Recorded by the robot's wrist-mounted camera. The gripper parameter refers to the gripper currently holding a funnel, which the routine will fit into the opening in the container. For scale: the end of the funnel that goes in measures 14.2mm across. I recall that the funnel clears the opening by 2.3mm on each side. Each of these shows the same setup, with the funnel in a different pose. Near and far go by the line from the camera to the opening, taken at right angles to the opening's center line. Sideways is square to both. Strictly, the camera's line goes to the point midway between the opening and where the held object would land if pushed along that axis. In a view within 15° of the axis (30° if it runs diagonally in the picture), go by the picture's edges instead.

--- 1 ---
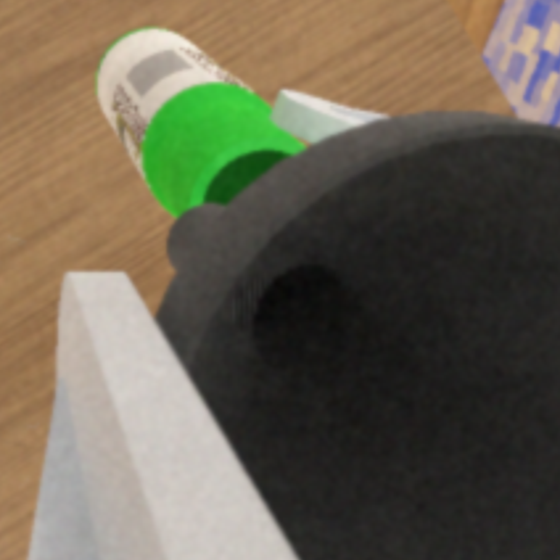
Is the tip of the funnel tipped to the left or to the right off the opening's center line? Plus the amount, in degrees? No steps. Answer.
4° left

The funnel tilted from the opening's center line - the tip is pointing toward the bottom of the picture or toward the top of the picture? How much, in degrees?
5° down

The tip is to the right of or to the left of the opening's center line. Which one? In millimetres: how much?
11.4 mm left

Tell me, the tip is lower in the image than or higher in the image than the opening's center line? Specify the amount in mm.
0.3 mm lower
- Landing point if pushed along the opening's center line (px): (187, 214)
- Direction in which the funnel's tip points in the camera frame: [-0.09, -0.13, 0.99]

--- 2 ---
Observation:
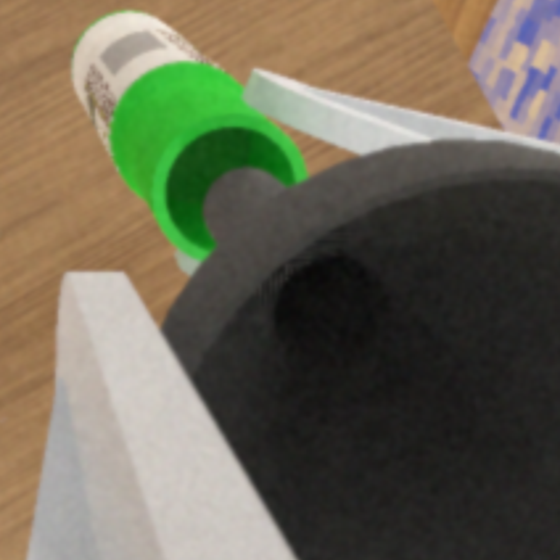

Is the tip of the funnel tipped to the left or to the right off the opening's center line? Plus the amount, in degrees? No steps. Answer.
0°

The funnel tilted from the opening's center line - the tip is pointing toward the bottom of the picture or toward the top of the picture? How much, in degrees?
0°

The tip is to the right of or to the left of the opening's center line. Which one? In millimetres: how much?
0.0 mm

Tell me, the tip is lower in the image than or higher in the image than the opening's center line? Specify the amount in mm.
0.0 mm
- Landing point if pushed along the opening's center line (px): (230, 190)
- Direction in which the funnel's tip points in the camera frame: [-0.03, -0.22, 0.97]

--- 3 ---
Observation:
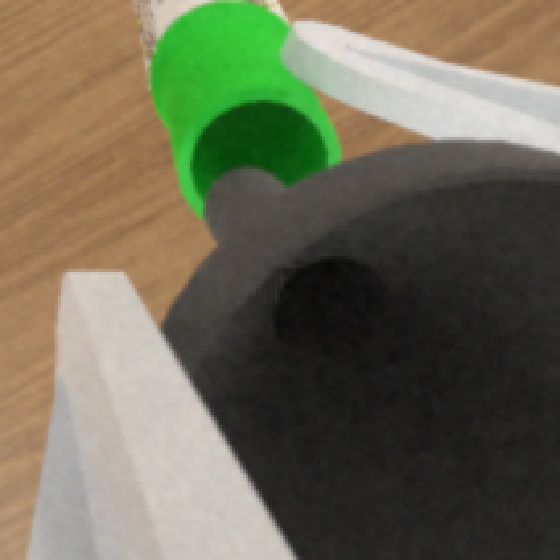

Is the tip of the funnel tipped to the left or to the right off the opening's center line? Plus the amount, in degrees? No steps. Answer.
8° left

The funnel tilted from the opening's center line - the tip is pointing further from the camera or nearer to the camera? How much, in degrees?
7° further

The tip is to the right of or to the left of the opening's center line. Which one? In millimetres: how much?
3.6 mm left

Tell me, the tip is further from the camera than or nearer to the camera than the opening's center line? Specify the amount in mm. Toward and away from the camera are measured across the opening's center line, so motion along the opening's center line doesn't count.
2.9 mm further
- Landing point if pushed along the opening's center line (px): (239, 190)
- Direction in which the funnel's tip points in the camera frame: [-0.03, -0.22, 0.97]

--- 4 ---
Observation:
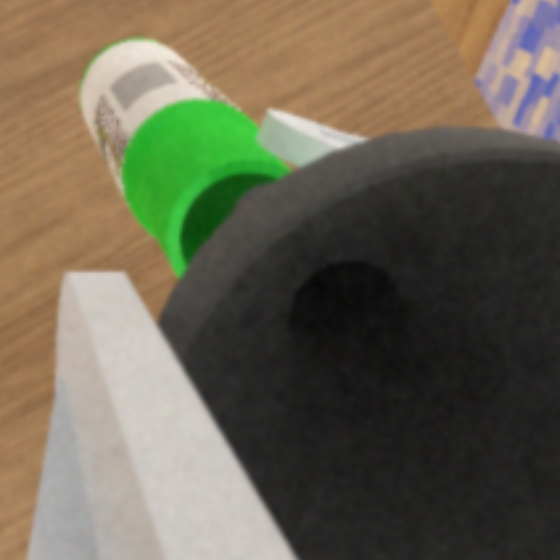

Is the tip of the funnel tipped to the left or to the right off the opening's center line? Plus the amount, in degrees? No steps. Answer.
3° right

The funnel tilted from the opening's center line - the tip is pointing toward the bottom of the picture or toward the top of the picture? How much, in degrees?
2° down

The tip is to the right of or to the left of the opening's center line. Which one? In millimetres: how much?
1.9 mm right

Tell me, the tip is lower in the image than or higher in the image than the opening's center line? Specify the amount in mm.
3.7 mm higher
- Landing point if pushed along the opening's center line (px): (260, 211)
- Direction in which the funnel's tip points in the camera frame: [0.02, -0.18, 0.98]

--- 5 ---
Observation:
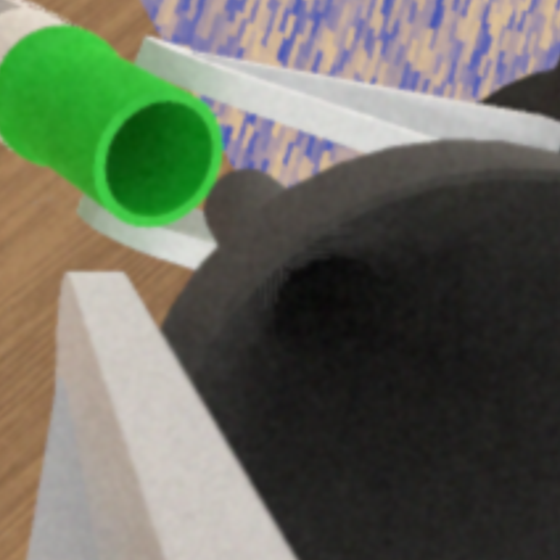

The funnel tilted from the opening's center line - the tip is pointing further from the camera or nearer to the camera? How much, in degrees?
20° further

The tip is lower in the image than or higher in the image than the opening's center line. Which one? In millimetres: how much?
0.5 mm higher

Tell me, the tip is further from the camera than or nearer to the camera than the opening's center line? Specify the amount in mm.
2.3 mm nearer
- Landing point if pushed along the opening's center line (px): (151, 150)
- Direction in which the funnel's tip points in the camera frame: [-0.03, -0.22, 0.97]

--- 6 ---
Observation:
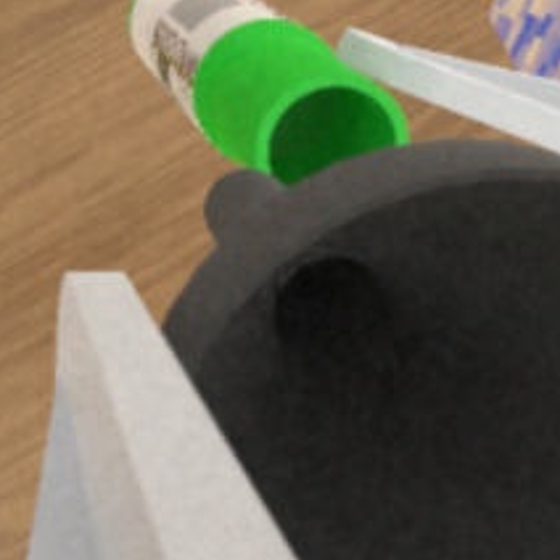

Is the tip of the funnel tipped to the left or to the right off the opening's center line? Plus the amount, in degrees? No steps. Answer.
1° right

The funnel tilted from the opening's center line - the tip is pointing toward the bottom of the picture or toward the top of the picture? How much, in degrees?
2° down

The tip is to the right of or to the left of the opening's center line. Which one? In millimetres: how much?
15.4 mm left

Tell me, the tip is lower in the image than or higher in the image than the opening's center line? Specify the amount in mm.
4.8 mm lower
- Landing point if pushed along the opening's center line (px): (225, 182)
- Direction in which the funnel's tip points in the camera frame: [-0.03, -0.22, 0.97]
